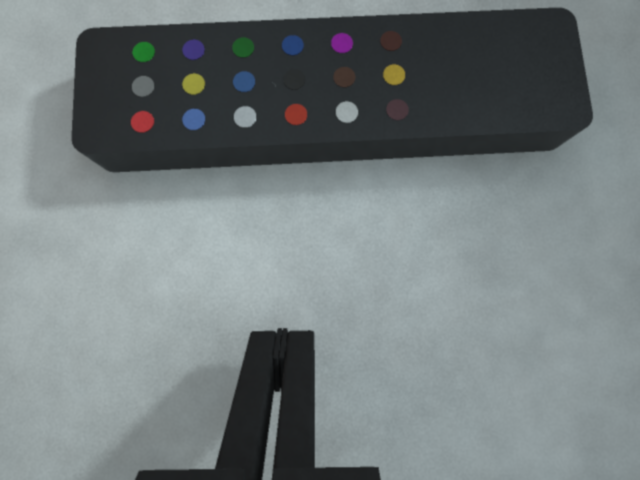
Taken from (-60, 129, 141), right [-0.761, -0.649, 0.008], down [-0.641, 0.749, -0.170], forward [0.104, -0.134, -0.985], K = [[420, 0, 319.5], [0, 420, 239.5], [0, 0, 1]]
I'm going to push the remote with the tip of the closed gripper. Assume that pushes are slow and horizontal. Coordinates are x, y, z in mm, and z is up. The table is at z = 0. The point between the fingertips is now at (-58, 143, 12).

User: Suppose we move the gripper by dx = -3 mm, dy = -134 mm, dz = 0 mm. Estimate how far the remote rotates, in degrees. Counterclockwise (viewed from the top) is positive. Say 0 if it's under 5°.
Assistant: 20
